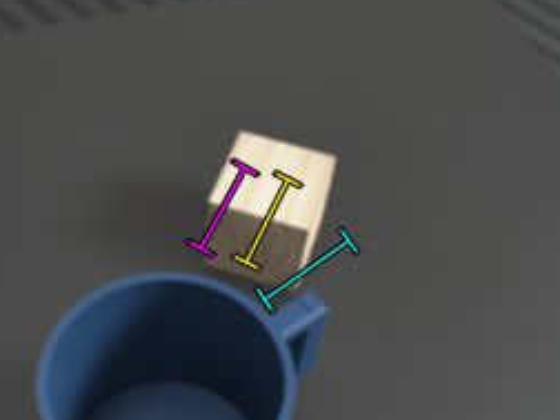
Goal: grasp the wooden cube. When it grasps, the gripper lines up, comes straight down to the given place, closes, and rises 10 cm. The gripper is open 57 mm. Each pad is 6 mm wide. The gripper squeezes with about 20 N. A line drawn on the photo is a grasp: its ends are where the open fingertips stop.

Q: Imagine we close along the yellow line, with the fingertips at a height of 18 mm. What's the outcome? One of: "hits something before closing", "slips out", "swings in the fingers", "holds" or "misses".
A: holds
